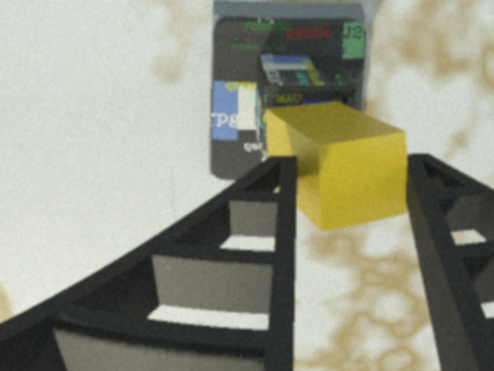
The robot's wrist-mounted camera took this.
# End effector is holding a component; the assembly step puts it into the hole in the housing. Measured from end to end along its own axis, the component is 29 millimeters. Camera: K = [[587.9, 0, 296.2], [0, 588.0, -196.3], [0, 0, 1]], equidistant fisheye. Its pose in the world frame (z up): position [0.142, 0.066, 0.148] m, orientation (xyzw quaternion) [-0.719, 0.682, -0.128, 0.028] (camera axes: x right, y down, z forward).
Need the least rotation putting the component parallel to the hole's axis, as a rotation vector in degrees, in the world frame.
[-10, -10, -1]

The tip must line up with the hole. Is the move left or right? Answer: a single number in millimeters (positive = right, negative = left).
2

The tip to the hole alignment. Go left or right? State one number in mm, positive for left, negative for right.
-2
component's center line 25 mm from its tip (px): (353, 174)

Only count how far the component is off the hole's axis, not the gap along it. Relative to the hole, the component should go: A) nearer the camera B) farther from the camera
A

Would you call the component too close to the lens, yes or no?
No

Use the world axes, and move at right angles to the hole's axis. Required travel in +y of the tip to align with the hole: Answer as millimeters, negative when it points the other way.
-2
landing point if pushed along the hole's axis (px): (300, 131)
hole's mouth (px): (309, 125)

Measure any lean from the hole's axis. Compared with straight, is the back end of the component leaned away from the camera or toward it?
Toward the camera

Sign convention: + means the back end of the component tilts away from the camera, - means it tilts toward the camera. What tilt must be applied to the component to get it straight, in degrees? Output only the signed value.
+5

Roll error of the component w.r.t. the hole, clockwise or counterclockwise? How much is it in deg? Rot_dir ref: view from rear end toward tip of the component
counterclockwise, 2 degrees

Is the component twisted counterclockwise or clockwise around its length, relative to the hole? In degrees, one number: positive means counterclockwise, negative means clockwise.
2
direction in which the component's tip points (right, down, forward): [-0.32, 0.28, 0.90]

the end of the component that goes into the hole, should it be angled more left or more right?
right

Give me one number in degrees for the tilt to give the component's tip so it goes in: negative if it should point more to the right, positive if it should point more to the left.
-13°

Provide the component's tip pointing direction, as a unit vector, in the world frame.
[-0.09, 0.18, -0.98]
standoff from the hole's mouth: 4 mm

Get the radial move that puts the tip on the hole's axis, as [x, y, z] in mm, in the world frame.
[1.6, -2.0, 0.1]
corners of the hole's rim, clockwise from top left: (273, 91), (349, 90), (344, 155), (270, 157)
